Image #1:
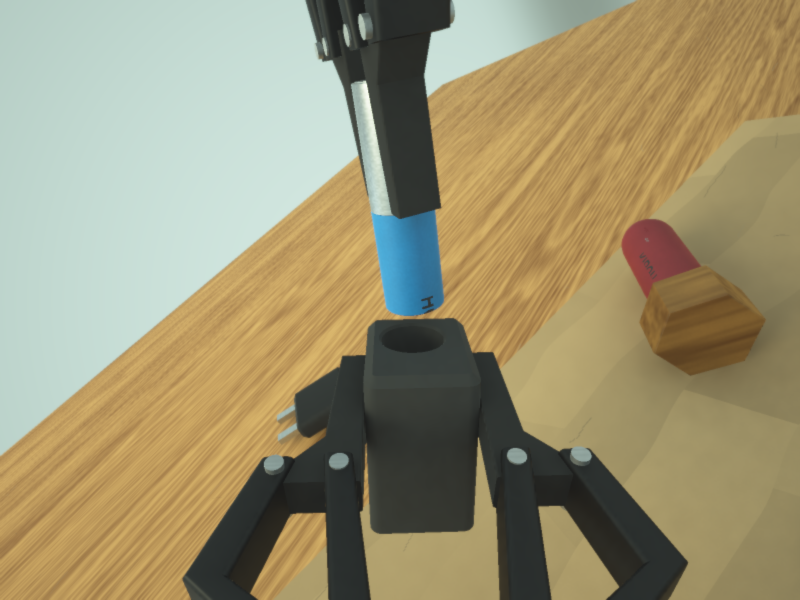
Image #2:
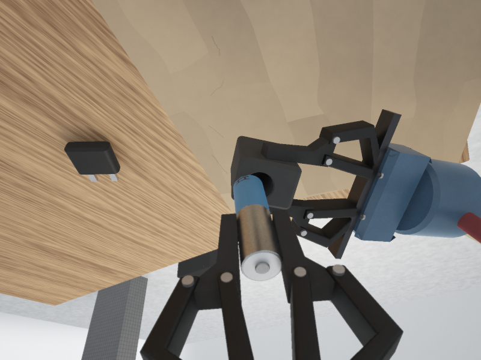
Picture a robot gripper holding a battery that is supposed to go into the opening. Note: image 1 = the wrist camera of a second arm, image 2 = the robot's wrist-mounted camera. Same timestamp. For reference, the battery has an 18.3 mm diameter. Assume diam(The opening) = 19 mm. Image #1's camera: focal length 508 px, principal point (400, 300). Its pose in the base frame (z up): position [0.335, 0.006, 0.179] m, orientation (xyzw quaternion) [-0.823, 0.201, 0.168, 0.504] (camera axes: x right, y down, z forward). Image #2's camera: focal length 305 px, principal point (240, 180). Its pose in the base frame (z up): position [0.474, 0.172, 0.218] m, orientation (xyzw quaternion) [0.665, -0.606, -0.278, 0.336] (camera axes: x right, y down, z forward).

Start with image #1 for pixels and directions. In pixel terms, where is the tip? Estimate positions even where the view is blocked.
(415, 302)

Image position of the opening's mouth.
(412, 336)

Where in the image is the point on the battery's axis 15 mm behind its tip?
(409, 258)

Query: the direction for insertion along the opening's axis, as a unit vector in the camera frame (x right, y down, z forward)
[0.02, 0.93, 0.38]

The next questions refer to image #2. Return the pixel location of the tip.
(248, 187)

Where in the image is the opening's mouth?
(258, 186)

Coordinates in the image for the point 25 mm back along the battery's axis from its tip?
(252, 211)

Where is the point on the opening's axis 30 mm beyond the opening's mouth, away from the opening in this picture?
(264, 208)

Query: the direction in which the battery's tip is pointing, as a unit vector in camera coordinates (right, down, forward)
[-0.07, -0.50, 0.86]

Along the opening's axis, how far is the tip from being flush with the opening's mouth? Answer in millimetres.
8 mm

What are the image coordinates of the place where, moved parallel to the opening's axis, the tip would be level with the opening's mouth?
(247, 182)

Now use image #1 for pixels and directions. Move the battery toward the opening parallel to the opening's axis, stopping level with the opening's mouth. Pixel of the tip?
(415, 325)

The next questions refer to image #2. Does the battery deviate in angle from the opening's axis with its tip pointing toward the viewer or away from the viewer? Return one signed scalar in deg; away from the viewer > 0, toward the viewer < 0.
-7.4

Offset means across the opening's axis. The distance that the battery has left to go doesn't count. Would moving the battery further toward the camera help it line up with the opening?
No

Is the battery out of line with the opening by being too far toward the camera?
Yes

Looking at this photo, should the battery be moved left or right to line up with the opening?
It should be moved right.

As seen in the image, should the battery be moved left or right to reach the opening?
Right

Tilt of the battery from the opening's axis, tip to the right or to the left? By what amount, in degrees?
left, 0.6°
